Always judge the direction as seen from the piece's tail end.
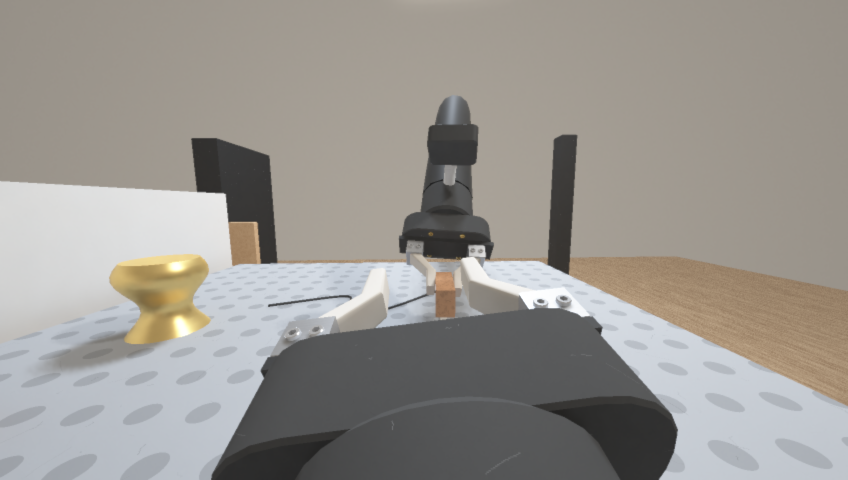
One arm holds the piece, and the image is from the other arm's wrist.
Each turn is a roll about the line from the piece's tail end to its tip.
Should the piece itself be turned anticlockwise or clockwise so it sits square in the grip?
Anticlockwise
